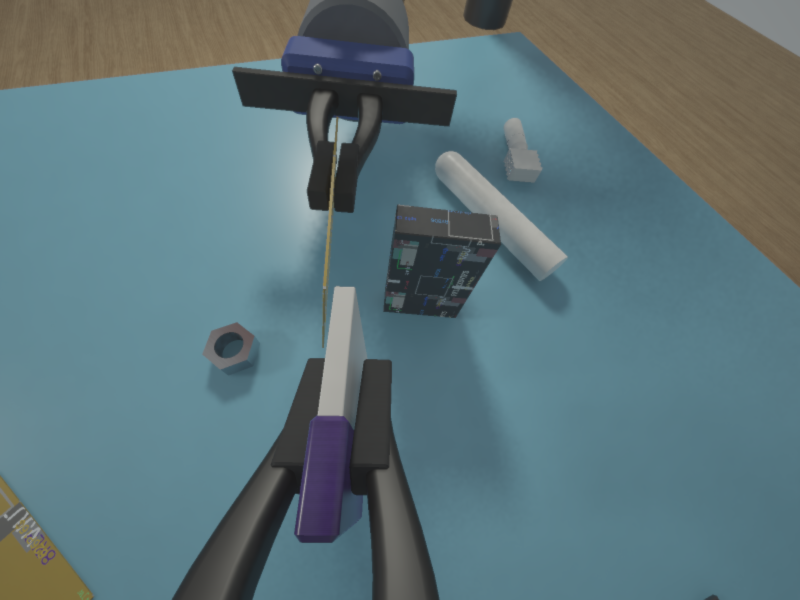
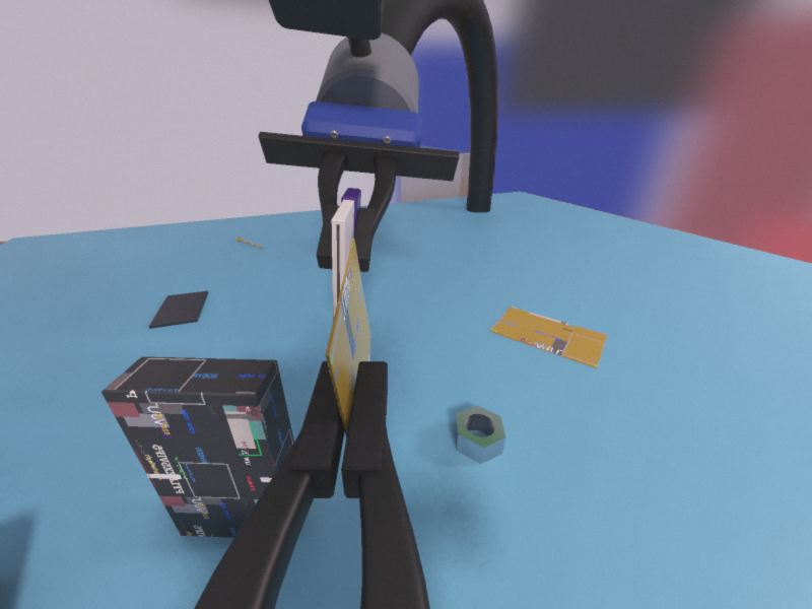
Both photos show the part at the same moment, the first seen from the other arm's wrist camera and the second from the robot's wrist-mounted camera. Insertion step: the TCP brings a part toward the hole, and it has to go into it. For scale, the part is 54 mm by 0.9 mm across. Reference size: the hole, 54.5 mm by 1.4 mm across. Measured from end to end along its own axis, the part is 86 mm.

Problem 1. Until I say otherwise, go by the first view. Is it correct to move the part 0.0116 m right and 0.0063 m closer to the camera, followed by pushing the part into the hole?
No. Tilt the part's tail end 3° right and 2° farther from the camera, pivoting on its leading end. Roll it 11° clockwise, as seen from its tail end. Then make that move, and guide it straight in.

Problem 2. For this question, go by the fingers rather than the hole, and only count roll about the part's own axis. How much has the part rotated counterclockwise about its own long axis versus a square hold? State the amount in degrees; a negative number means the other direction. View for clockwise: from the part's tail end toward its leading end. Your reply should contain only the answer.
+6

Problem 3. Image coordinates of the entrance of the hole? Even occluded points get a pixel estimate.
(354, 330)

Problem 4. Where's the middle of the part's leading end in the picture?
(323, 324)

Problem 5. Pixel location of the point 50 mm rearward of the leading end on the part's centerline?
(330, 222)

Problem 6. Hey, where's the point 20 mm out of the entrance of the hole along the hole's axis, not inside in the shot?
(358, 283)

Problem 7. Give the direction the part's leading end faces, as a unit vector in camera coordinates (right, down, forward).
[0.04, 0.88, -0.48]

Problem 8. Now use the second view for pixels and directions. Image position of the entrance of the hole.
(338, 277)

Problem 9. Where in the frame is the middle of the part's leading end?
(362, 290)

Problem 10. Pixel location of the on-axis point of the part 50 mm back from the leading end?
(355, 352)

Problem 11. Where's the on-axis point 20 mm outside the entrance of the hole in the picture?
(330, 298)

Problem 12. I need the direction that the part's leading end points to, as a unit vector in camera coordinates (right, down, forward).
[-0.06, -0.47, 0.88]

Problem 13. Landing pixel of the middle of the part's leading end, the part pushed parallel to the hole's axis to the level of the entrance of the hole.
(363, 287)

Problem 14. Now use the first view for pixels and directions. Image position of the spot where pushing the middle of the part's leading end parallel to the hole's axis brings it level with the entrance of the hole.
(322, 334)

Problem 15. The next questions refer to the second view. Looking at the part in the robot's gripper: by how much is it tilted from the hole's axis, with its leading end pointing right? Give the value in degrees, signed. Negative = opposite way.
-2

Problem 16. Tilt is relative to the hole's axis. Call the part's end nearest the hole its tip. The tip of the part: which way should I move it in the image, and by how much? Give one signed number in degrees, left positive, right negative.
-2°
